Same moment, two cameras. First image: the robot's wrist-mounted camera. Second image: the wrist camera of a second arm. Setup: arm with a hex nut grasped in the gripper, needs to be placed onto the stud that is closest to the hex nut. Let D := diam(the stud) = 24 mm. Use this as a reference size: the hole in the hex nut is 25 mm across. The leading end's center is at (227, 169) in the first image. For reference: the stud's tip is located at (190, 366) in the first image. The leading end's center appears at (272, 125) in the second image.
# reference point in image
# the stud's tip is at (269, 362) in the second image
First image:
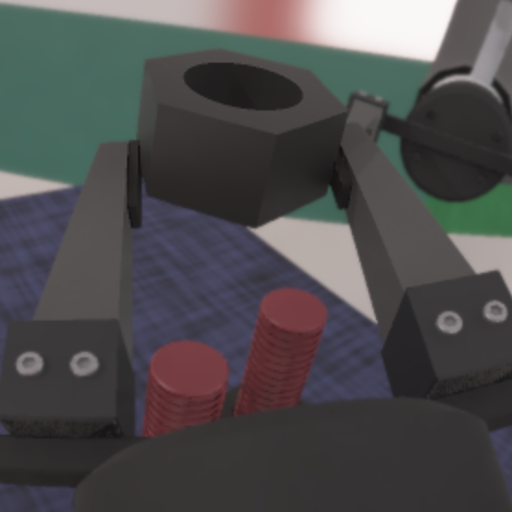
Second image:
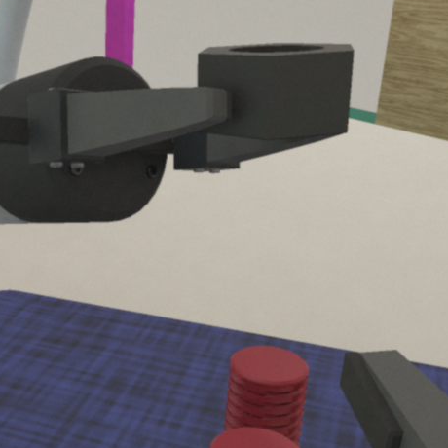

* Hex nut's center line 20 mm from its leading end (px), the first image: (243, 86)
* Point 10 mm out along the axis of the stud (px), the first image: (194, 342)
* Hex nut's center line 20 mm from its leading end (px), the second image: (275, 50)
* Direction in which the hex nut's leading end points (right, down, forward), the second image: [0.04, 0.94, 0.35]
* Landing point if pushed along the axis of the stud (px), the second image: (249, 351)
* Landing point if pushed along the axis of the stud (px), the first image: (191, 386)

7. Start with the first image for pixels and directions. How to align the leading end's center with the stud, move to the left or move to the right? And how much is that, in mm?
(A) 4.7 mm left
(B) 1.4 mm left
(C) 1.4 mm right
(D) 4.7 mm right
B

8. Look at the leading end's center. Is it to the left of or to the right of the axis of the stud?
Right

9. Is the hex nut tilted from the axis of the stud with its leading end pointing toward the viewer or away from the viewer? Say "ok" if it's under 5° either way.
ok

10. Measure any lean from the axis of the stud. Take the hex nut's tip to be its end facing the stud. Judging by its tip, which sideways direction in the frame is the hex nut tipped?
Left

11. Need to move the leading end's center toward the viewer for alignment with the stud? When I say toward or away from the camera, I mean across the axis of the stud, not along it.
No

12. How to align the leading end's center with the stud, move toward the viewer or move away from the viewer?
Away

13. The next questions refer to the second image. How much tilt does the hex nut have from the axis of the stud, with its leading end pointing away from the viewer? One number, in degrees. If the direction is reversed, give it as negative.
-1

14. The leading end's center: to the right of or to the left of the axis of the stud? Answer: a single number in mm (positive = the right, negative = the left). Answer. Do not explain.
-6.4

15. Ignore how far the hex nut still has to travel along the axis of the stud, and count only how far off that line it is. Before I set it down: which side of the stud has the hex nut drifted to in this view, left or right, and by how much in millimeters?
Left, 6.4 millimeters
